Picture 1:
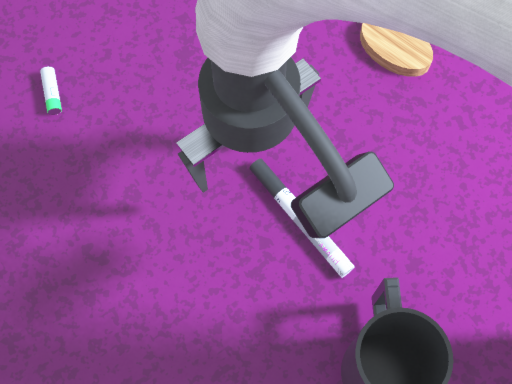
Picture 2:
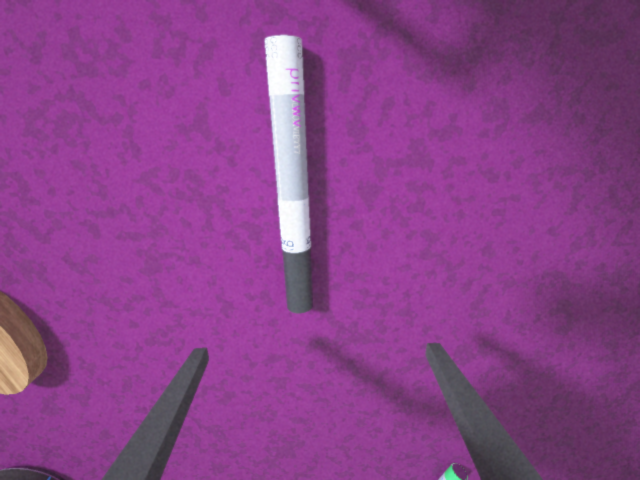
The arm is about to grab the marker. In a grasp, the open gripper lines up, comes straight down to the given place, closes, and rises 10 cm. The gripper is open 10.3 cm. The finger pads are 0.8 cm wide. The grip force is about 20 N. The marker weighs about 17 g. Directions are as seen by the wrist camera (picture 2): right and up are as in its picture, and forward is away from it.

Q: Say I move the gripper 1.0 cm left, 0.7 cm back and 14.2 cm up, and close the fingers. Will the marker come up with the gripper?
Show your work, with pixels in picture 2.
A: Open fingertips: (180, 43) and (409, 41)
Their height above the table: 0.5 cm
Way in: clear.
The fingers overlap it by 1.1 cm from their tips.
Width at the pads: 1.5 cm
Once gripped, the pads press on it head-on.
Weight: about 17 g
Center of mass: (293, 195), 6.9 cm horizontally from the middle of where it's gripped
The pads can hold that.
Answer: Yes

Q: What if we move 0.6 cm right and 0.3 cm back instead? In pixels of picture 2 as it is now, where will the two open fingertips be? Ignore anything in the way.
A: (219, 355) and (441, 350)

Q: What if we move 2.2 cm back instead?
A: (188, 373) and (444, 367)

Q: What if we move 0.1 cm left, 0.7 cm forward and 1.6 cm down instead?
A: (211, 379) and (419, 375)

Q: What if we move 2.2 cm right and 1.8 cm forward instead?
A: (262, 340) and (456, 336)

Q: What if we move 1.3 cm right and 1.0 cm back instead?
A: (229, 361) and (464, 356)

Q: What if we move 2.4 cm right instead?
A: (258, 353) and (475, 348)

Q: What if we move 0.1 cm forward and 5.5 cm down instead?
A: (209, 468) and (425, 463)
